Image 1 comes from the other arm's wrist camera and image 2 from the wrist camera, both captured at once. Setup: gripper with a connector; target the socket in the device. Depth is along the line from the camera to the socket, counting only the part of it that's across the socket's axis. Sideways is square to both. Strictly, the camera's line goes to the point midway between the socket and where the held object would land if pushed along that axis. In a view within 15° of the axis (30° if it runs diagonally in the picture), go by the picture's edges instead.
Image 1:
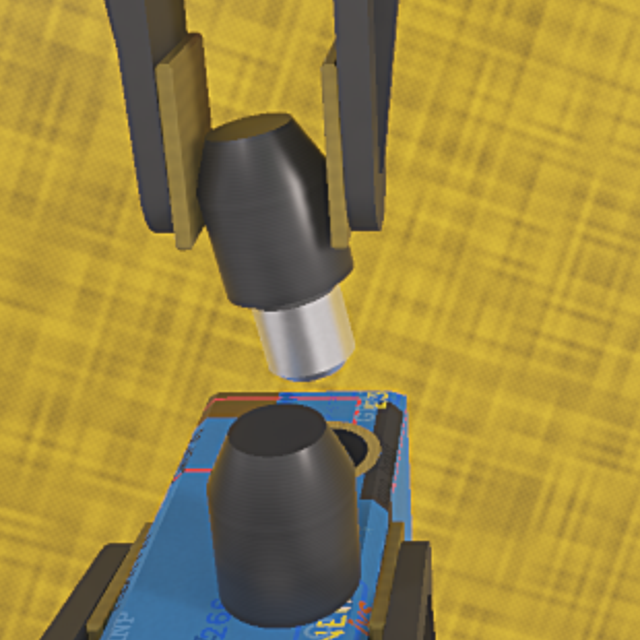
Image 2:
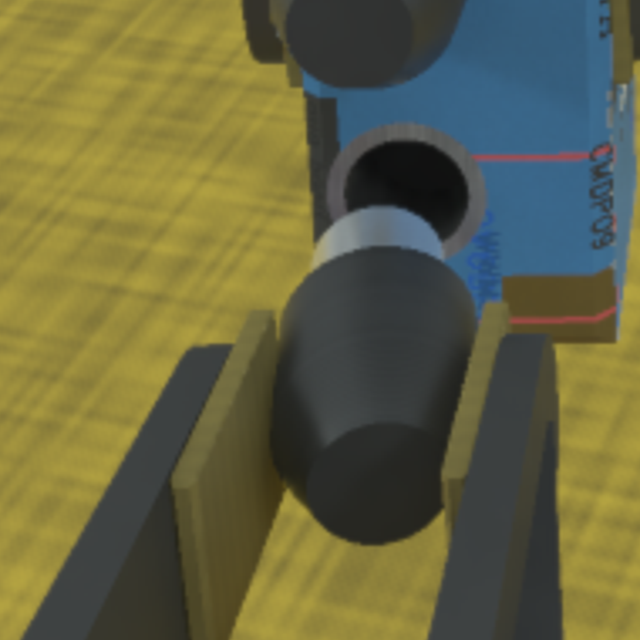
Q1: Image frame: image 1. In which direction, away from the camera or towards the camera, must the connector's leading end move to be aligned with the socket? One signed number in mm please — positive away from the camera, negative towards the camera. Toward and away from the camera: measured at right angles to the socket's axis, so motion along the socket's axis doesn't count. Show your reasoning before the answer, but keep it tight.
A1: Image 1: tip at [315, 366], socket at [323, 452]
Image 2: tip at [378, 254], socket at [406, 195]
Let g be the gap along the axis, d the offset away from image 1's camera, and s the offset to the right in image 1
s ≈ -0.3 mm
In image 1 it looks 12.2 mm out along the axis: 0.83 g + 0.56 d = 12.2
In image 2 it looks -0.7 mm across the axis (right is positive): 0.53 d - 0.85 s = -0.7
Solving: g = 15.9 mm, d = -1.8 mm
Answer: 1.8
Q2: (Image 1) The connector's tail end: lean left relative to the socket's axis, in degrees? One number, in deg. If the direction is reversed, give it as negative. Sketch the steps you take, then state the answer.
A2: Tip at [315, 366]
30 mm back along its center line: [261, 171]
If it were straight, that would be at [301, 170]
The difference has a component of 40.0 px left
At about 7.63 px/mm, that's 40.0 / 7.63 = 5.2 mm
Its tail end leans asin(5.2 / 30) = 10° that way, so its tip points right
Answer: 10
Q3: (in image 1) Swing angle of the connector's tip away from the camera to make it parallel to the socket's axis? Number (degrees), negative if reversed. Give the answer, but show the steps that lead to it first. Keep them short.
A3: If it were straight, the connector would be seen about 60° from end-on
It's seen about 65° from end-on
Its tail end leans 65 - 60 = 5° away from the camera, so its tip points towards the camera
Answer: 5
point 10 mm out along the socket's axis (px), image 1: [319, 394]
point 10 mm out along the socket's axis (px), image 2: [389, 241]
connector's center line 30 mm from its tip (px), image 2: [380, 436]
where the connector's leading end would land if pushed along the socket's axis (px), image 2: [405, 180]
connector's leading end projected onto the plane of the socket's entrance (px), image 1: [322, 459]
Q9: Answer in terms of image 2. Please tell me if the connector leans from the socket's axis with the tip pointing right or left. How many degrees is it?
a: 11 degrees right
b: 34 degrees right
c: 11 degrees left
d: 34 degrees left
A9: c
